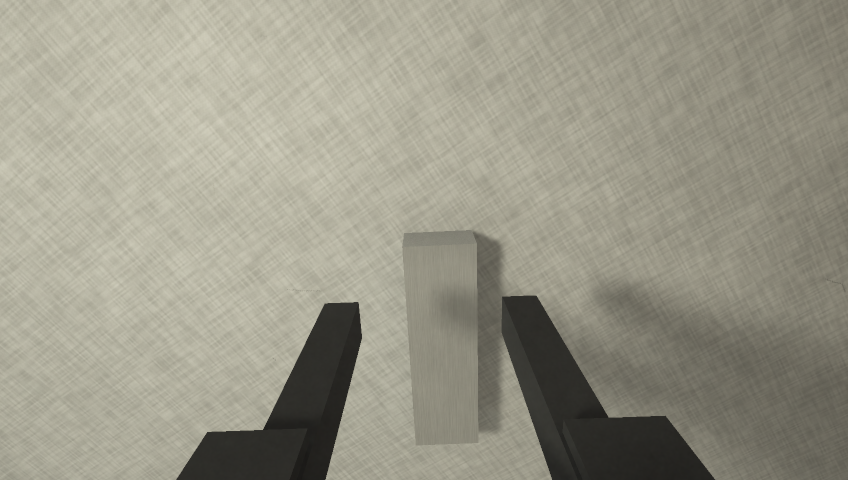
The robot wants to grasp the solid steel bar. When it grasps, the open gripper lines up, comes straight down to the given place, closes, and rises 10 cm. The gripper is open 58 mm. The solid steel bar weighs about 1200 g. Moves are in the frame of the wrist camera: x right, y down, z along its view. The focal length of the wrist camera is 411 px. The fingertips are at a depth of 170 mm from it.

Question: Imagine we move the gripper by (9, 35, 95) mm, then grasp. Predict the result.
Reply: It's held firmly, and lifts cleanly.
